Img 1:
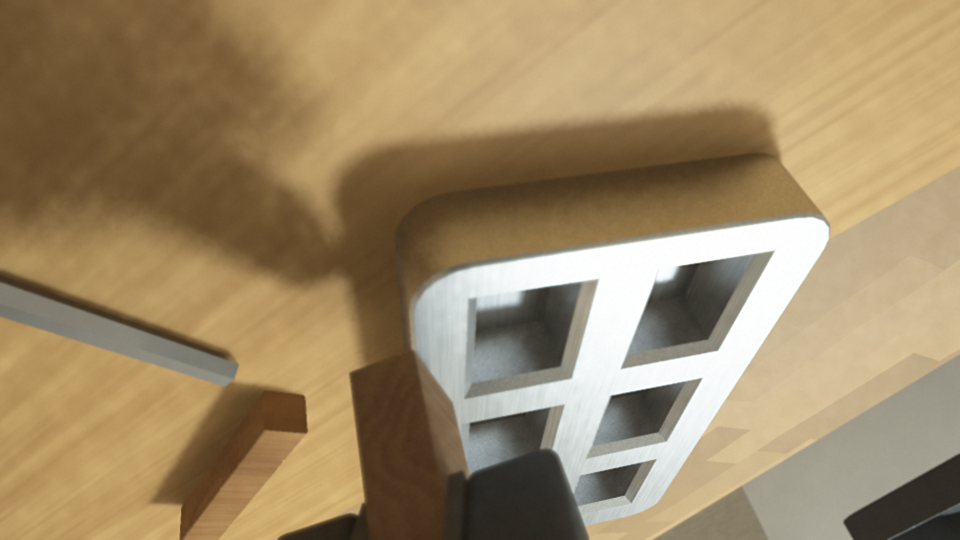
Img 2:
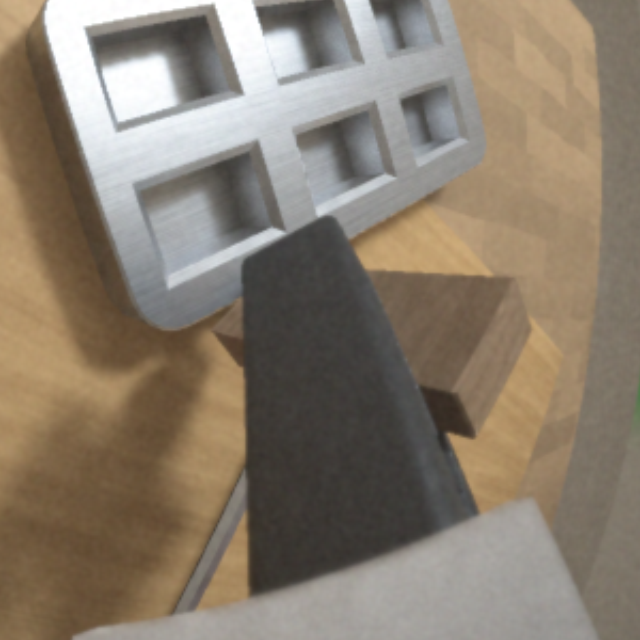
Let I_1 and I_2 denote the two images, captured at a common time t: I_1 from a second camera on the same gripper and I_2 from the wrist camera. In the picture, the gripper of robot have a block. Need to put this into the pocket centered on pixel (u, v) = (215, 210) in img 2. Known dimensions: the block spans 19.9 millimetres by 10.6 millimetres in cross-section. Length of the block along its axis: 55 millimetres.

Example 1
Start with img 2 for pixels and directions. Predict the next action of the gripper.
Twist the block 18° clockwise, as seen from its rear end. Move the block 20.3 mm up in the image and 9.1 mm towards the camera. Then slide it straight in.
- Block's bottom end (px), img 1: (404, 386)
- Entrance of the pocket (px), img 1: (526, 343)
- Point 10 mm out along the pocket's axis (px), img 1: (543, 392)
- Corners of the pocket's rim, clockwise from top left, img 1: (480, 304), (587, 286), (563, 375), (474, 392)
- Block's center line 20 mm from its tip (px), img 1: (426, 507)
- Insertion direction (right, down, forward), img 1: [-0.23, -0.74, 0.63]
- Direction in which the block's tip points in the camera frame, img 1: [-0.23, -0.76, 0.61]
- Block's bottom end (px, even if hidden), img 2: (255, 314)
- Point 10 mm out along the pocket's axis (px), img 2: (242, 208)
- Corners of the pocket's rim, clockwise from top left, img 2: (144, 190), (253, 150), (277, 227), (173, 276)
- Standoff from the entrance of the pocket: 4.9 mm
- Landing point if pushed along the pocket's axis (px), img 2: (242, 311)
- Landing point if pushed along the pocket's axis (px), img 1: (399, 361)
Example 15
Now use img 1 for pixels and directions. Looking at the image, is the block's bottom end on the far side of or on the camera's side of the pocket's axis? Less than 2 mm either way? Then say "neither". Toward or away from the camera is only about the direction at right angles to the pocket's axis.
Camera's side
